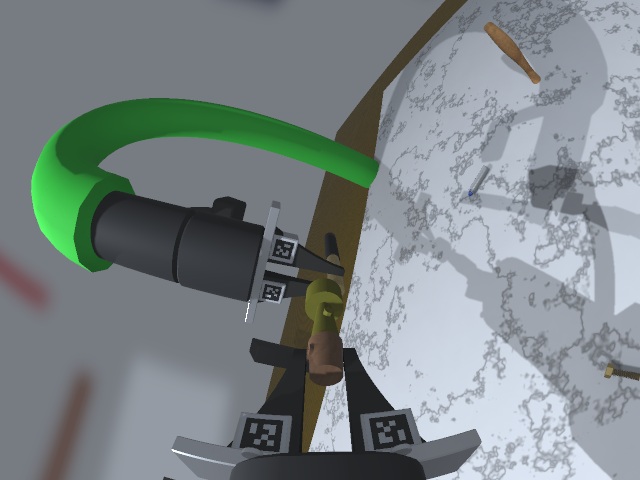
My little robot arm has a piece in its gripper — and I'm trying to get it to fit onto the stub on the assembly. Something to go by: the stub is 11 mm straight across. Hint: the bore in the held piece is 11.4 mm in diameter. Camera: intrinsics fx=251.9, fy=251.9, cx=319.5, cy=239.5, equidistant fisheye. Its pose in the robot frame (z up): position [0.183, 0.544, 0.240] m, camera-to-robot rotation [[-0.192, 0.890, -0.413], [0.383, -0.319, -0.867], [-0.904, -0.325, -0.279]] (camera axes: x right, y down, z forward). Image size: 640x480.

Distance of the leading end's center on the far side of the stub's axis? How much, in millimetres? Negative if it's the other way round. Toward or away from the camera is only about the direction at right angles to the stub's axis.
-5.4

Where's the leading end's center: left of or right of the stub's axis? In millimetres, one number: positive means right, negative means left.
-8.4

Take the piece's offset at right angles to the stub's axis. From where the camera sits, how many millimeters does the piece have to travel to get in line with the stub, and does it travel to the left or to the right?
8.4 mm, to the right

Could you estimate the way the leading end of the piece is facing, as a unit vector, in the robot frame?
[-0.67, -0.72, -0.16]

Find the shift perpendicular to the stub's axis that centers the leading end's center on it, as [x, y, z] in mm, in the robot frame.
[1.7, 0.7, -9.8]
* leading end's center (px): [323, 293]
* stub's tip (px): [336, 291]
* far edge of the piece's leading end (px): [325, 307]
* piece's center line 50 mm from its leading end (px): [325, 348]
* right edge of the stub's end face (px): [343, 291]
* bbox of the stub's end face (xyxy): [329, 285, 343, 297]
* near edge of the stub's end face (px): [336, 285]
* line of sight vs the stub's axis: 29 degrees
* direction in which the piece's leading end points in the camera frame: [0.00, -0.32, 0.95]
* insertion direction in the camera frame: [0.00, -0.30, 0.96]
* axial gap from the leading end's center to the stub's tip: 10.6 mm
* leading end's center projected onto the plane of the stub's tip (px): [323, 285]
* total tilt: 1 degree
